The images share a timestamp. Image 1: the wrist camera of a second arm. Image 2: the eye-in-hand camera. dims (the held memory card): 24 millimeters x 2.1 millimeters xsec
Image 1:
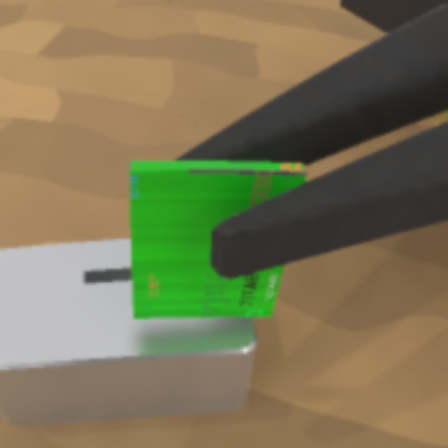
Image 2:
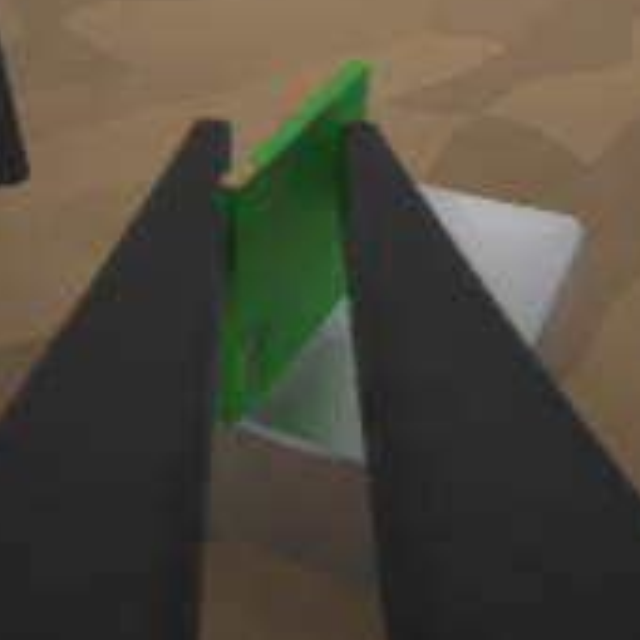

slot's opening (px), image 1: (150, 272)
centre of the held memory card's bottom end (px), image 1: (202, 313)
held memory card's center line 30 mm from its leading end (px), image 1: (217, 176)
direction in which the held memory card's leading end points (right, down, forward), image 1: [-0.07, 0.58, 0.81]
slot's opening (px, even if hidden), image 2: (427, 355)
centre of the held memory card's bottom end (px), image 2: (286, 353)
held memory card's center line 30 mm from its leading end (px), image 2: (300, 135)
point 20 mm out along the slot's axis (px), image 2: (445, 216)
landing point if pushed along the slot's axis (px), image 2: (285, 369)
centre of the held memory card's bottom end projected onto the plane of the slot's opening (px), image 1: (202, 322)

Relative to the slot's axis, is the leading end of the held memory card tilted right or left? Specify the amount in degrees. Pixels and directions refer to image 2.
left, 1°

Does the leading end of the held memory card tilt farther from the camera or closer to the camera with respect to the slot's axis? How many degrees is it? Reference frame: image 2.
farther, 4°

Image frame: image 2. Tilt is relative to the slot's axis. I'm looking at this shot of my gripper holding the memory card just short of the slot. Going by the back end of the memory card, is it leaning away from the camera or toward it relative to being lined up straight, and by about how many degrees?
Toward the camera, 4°

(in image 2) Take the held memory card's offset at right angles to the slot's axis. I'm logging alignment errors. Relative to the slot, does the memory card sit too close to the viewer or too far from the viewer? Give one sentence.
It sits too close to the viewer.

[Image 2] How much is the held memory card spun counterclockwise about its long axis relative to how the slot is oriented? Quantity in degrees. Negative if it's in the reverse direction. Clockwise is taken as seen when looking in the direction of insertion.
-1

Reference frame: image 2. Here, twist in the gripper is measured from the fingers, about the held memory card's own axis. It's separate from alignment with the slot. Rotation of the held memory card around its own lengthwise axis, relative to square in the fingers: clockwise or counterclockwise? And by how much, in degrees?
clockwise, 30°

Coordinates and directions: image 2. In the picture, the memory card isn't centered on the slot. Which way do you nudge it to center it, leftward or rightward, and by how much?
Rightward, 14.5 mm

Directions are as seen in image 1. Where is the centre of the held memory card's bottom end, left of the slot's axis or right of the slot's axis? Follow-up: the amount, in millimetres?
right, 9.3 mm

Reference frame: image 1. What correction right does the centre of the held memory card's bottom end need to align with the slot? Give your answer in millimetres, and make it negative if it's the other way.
-9.3
